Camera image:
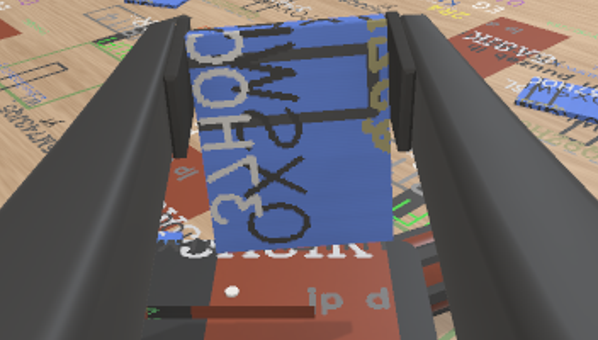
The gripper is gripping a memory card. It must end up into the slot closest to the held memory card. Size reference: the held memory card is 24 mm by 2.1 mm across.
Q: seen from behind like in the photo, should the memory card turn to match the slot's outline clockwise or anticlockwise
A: clockwise

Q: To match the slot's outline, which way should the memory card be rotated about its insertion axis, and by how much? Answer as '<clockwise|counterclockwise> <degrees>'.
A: clockwise 2

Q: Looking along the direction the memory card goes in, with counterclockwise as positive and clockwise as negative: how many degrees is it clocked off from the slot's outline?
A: 2°

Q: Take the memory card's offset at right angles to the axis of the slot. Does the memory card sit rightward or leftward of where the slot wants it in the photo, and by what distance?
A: Rightward, 10.9 mm

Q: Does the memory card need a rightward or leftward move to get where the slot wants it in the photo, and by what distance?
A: Leftward, 10.9 mm

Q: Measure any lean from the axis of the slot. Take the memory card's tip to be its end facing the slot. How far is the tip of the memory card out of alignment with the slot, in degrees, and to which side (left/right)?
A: 3 degrees, right
